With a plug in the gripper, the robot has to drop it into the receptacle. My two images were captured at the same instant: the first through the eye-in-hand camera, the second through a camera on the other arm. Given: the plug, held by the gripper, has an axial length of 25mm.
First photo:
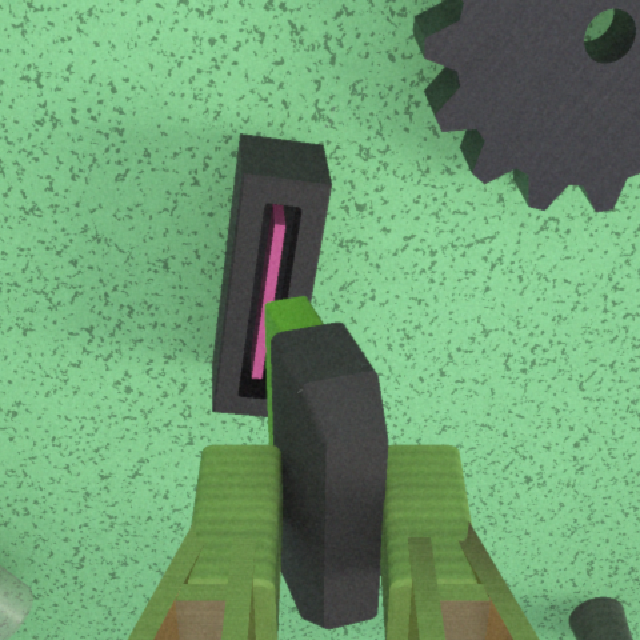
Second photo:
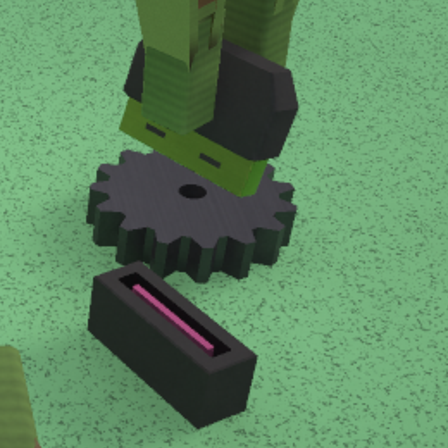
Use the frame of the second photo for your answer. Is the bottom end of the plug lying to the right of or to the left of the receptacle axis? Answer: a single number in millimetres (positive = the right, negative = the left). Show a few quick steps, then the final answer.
Leading end at [184, 161], receptacle at [172, 313]
Gap along the axis ≈ 36.9 mm
Pushed straight in, it lands at [160, 302]
Its miss has a component of 13.4 px to the left
Scale that way ≈ 4.47 px/mm
Offset = 13.4 / 4.47 = 3.0 mm
=> -3.0
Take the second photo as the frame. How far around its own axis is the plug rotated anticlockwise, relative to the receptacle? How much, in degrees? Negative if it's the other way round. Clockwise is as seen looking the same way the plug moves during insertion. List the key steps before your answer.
Across its leading end, its midline runs from [125, 128] to [247, 196]
Matched to the receptacle, that would run from [134, 127] to [238, 197]
So it's rolled about 10° anticlockwise
=> 10
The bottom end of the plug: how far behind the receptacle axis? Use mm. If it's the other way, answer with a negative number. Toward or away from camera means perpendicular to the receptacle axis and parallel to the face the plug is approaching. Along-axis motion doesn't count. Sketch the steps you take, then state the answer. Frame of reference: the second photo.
The second photo: leading end at [184, 161], receptacle at [172, 313]
The first photo: leading end at [287, 414], receptacle at [268, 307]
Let g be the gap along the axis, d the offset away from the second photo's camera, and s the offset to the right in the second photo
s ≈ -3.0 mm
In the second photo it looks 32.2 mm out along the axis: 0.81 g + 0.58 d = 32.2
In the first photo it looks 13.8 mm out along the axis: 0.48 g - 0.5 d + 0.72 s = 13.8
Solving: g = 37.1 mm, d = 3.7 mm
=> 3.7
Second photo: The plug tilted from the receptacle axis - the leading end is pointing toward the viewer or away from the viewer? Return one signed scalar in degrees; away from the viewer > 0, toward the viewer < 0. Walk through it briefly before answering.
If it were straight, the plug would be seen about 61° from end-on
It's seen about 71° from end-on
Its tail end leans 71 - 61 = 10° away from the viewer, so its leading end points toward the viewer
=> -10
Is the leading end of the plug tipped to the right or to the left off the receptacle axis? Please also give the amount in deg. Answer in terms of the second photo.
10° left
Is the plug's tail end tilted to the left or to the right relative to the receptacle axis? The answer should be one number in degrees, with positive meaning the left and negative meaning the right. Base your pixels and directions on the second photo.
-10
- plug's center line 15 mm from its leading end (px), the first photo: [324, 484]
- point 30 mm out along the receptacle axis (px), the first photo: [276, 414]
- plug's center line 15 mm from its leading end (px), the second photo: [208, 94]
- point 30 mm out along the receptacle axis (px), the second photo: [192, 200]
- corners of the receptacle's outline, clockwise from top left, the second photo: [116, 278], [136, 271], [232, 350], [211, 358]
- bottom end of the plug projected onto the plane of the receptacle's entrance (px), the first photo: [274, 281]
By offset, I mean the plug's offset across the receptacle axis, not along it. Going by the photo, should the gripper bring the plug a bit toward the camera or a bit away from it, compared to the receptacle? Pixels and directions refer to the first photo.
A bit away from the camera, 4.6 mm.
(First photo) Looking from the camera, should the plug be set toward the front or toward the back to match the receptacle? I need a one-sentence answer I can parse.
It should be set toward the back.
